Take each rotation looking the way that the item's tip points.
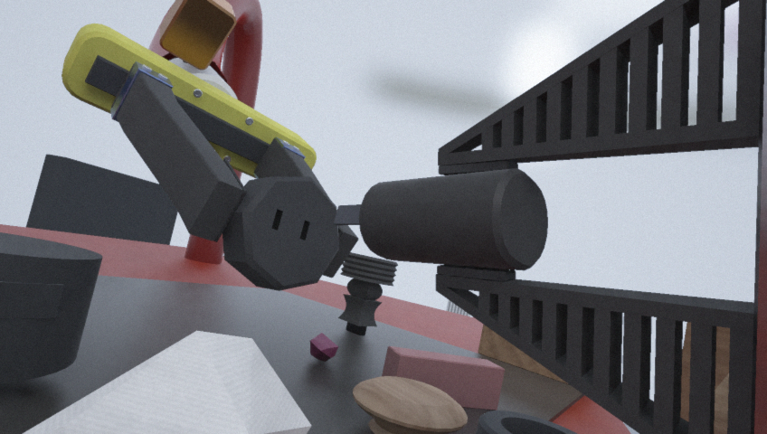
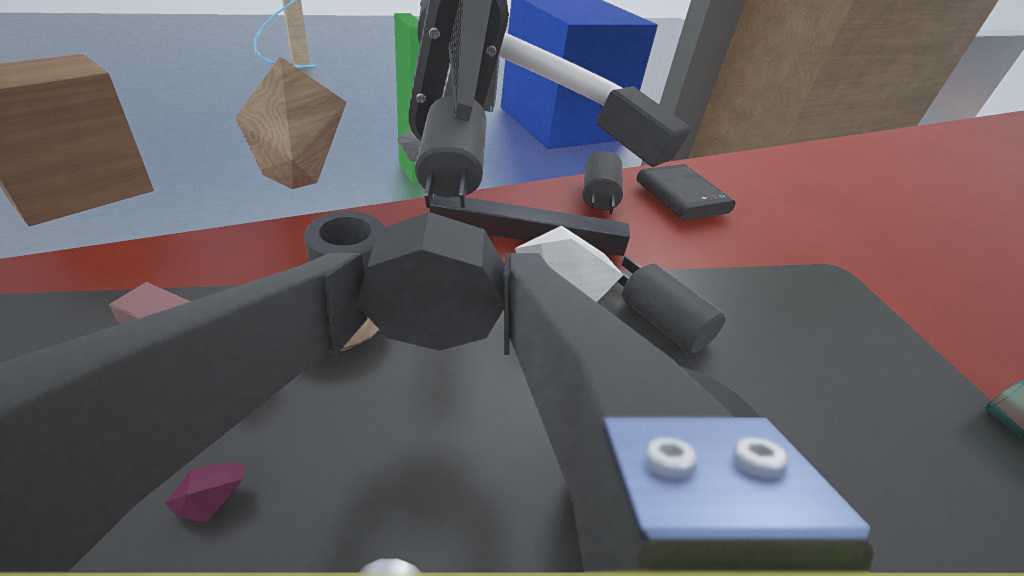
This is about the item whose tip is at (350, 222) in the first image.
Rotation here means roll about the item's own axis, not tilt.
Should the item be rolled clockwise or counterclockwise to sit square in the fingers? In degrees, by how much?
19° counterclockwise

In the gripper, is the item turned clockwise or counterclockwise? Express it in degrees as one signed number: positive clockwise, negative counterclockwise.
19
